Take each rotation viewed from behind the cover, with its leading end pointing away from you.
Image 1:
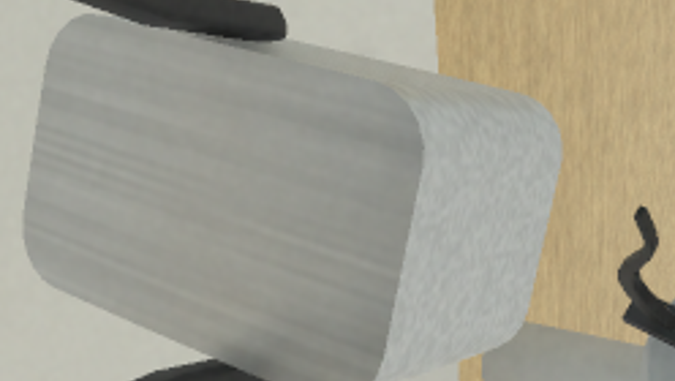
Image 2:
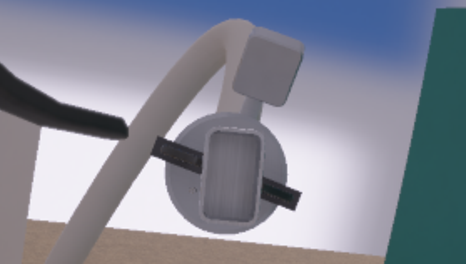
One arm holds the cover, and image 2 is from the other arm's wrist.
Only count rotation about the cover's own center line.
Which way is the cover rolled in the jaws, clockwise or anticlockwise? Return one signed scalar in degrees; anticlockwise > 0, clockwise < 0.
-16
